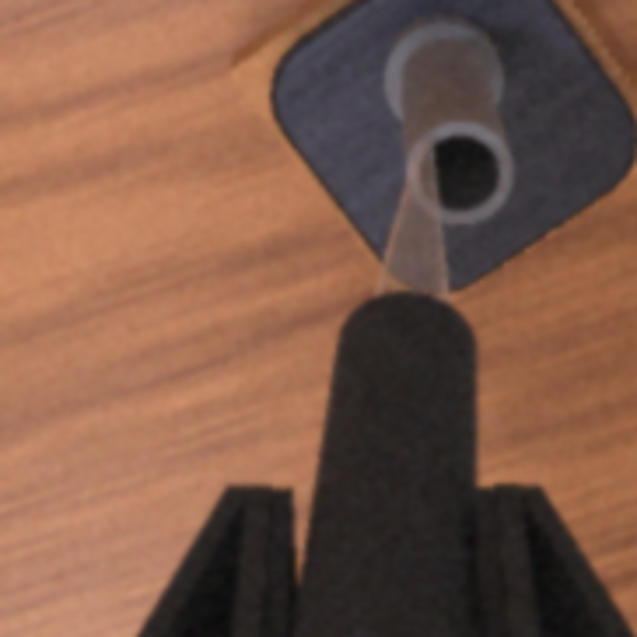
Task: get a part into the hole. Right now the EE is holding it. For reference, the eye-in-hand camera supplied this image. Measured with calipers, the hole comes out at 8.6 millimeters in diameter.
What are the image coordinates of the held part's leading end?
(425, 145)

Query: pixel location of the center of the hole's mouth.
(459, 173)

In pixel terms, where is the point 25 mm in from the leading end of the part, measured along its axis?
(414, 263)

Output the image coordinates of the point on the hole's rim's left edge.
(419, 178)

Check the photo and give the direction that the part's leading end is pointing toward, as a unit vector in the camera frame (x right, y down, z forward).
[0.10, -0.35, 0.93]

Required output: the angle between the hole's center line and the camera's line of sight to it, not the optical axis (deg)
18°

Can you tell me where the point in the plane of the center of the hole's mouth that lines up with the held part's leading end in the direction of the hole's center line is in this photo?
(424, 141)

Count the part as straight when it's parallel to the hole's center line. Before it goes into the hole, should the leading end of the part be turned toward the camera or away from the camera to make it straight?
away

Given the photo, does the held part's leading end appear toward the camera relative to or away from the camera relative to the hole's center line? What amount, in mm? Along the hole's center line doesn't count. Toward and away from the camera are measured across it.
toward, 4.1 mm

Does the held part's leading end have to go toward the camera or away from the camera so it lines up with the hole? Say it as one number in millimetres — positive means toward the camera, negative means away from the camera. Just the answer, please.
-4.1

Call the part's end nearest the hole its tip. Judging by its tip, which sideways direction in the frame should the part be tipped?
Left

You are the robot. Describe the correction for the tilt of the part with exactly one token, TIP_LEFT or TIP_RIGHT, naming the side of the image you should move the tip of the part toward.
TIP_LEFT
